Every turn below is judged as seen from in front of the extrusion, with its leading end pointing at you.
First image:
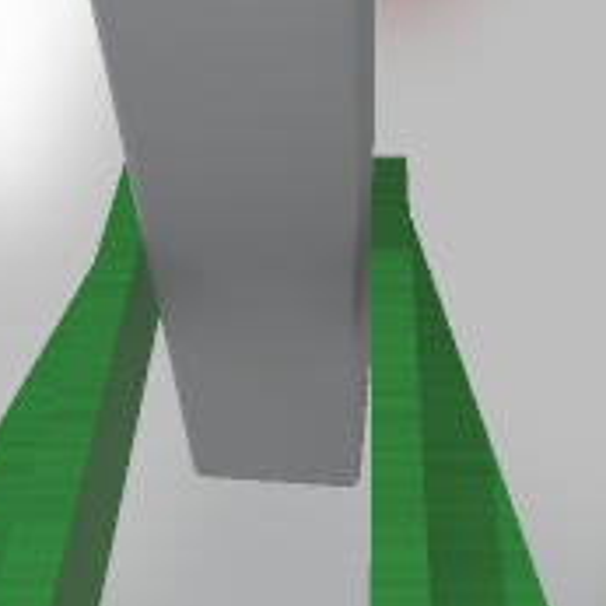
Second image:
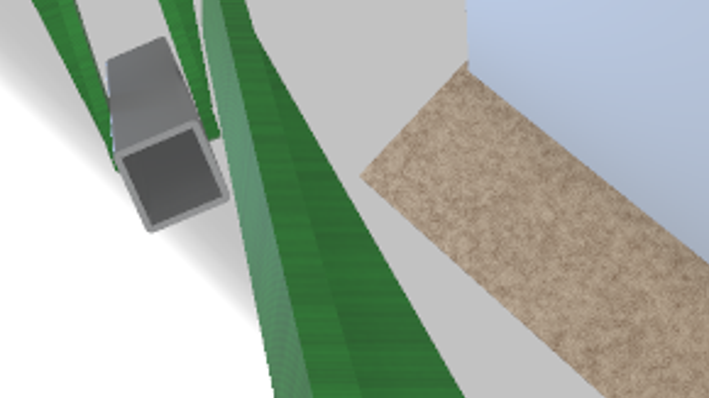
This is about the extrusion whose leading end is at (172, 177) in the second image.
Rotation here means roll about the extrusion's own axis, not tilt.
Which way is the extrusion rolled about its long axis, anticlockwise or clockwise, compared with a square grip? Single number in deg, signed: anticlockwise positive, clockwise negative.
4
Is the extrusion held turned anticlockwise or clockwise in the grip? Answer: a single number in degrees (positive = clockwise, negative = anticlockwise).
-4
